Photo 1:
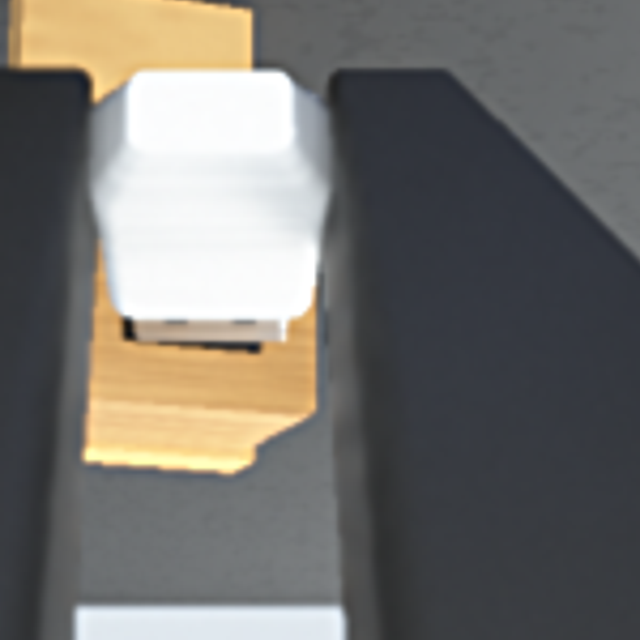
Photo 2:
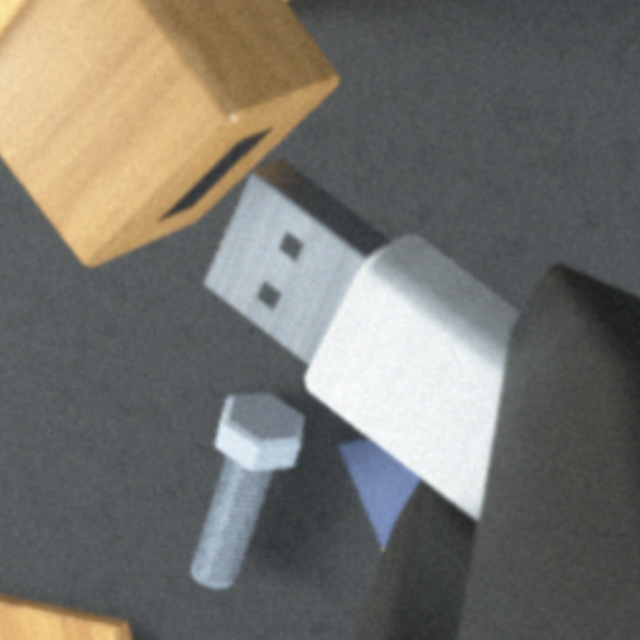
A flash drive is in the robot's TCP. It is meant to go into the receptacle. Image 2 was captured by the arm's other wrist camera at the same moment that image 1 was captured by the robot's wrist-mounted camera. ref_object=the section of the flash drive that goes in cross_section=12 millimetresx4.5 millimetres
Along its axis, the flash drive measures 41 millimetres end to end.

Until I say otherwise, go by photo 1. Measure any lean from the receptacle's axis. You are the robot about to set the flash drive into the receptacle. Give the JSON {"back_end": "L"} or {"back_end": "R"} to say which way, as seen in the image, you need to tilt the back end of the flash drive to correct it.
{"back_end": "R"}

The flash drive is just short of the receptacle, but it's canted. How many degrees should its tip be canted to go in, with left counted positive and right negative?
+19.5°

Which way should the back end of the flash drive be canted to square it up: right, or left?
It should be canted right.

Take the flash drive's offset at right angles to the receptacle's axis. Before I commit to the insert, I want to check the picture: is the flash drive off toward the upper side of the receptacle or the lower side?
It's off toward the lower side in the picture.

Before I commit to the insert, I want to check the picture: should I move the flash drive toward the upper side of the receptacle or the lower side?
Move it toward the upper side in the picture.
